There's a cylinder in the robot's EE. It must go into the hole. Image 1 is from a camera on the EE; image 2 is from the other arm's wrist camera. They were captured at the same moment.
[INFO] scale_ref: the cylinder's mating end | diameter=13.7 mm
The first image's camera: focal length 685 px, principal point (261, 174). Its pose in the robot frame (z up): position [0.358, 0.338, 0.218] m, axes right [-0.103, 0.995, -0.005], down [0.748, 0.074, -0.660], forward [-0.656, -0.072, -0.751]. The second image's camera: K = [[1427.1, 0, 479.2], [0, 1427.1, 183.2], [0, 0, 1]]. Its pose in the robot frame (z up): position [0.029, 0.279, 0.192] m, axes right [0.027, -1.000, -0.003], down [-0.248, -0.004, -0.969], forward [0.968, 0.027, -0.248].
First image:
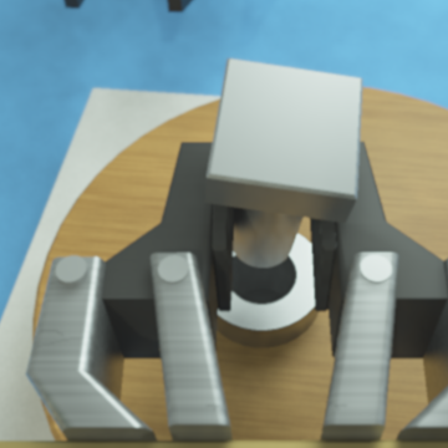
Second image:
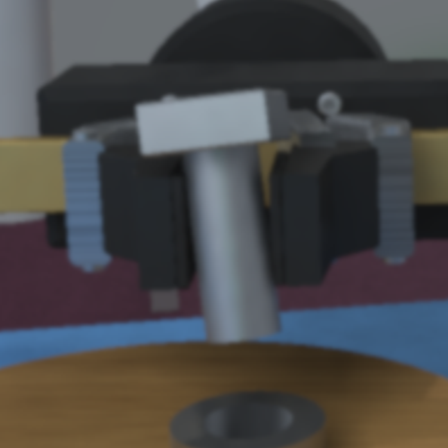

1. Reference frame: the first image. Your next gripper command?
Swing the cylinder's top 6 deg to the left and 12 deg further from the camera, pivoting on its tip. Move the cylinder 1.4 mm further from the camera. Then slide it straight in.
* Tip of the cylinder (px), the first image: (261, 237)
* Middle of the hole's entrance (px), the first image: (261, 273)
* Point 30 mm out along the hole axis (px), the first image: (261, 189)
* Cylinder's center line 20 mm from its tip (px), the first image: (272, 193)
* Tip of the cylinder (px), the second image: (244, 335)
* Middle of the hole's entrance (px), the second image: (247, 420)
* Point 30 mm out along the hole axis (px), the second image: (240, 265)
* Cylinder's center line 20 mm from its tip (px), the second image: (230, 226)
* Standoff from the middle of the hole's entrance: 16.1 mm
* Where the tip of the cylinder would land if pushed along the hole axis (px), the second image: (248, 417)
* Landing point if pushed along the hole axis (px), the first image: (262, 279)

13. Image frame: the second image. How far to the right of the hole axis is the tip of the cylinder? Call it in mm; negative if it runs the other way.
0.1
